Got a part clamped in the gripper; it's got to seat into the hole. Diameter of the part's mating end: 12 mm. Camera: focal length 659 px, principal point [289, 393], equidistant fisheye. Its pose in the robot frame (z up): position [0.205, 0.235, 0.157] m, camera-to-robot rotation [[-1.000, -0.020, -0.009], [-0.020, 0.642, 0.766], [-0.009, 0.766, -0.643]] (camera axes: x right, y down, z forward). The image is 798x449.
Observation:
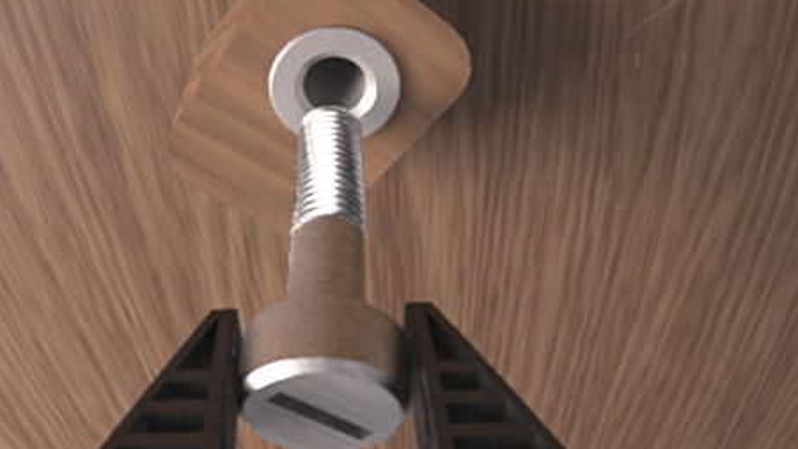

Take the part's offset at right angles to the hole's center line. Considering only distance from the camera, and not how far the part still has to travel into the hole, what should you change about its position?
Move it closer to the camera

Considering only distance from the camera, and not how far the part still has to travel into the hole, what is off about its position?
It is too far from the camera

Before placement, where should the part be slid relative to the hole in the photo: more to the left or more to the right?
It should be slid more to the right.

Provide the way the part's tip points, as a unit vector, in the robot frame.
[-0.05, -0.13, -0.99]

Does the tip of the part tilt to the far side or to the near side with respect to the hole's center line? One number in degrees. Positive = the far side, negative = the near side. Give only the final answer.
-7.2

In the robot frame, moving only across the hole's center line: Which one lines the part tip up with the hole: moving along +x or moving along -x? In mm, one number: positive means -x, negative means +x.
+0.9

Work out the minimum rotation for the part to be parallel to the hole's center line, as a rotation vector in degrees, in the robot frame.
[8, -3, 0]

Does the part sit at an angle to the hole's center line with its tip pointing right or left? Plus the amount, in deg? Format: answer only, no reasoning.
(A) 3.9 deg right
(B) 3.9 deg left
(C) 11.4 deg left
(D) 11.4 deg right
A

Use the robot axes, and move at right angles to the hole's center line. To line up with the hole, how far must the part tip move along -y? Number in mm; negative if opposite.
+4.8
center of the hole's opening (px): [335, 88]
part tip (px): [331, 130]
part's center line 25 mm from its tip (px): [329, 216]
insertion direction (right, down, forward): [0.01, -0.77, 0.64]
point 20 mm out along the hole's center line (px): [340, 133]
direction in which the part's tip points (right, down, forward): [0.06, -0.84, 0.53]
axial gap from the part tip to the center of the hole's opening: 9.3 mm
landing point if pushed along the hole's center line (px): [329, 109]
